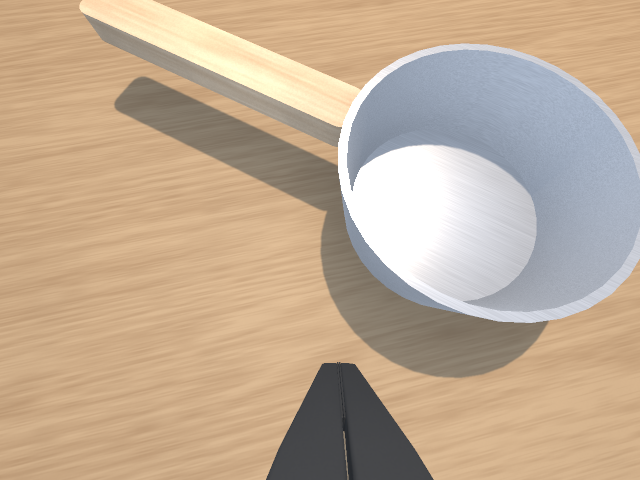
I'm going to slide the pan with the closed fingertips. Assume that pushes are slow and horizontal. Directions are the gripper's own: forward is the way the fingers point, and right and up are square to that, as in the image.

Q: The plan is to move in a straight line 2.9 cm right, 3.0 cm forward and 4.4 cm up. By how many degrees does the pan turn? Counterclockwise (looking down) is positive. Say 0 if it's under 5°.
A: 0

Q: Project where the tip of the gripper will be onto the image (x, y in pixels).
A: (402, 243)

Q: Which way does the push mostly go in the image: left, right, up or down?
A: up
